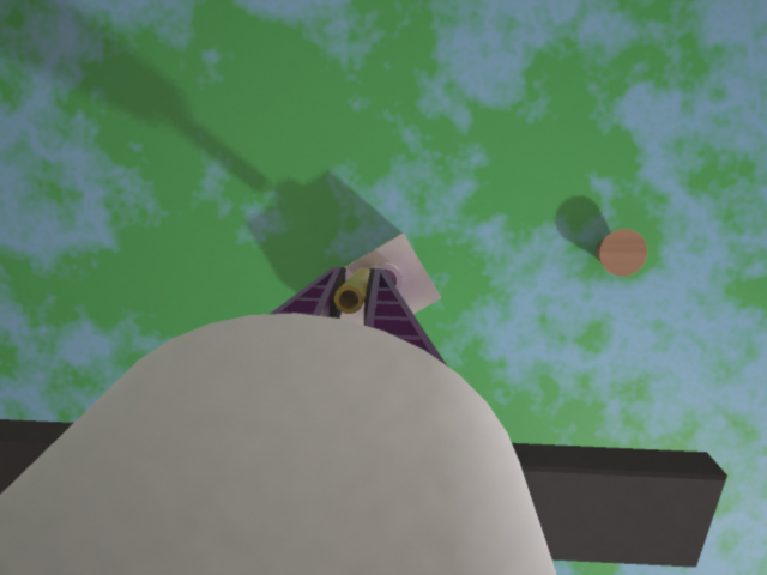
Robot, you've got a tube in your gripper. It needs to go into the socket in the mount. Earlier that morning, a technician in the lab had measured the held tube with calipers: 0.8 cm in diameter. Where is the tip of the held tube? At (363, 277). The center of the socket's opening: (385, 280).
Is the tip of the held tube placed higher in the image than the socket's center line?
yes
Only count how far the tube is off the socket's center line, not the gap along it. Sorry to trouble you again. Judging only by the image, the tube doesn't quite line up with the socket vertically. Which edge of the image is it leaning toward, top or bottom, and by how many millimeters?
Top, 1.6 mm
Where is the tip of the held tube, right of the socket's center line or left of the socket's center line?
left
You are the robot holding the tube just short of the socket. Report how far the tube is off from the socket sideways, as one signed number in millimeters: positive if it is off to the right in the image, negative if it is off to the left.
-8.5 mm
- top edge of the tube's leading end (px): (363, 267)
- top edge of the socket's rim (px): (385, 269)
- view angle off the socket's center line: 6°
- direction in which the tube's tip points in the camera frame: [0.02, -0.12, 0.99]
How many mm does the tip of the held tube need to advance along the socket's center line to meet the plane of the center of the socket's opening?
Unclear from nearly end-on: probably 0 to 9 mm. A side view would settle it.
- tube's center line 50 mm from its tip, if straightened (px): (352, 294)
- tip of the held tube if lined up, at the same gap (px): (385, 281)
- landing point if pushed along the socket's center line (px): (363, 276)
